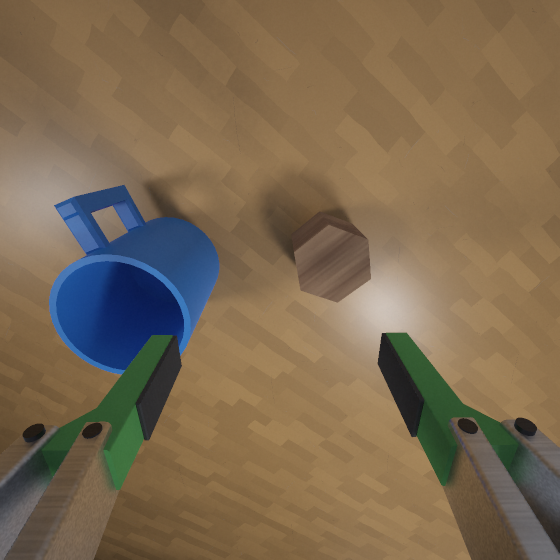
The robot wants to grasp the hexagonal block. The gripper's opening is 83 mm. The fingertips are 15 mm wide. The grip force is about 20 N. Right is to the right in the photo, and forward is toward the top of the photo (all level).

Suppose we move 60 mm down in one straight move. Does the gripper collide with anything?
Yes
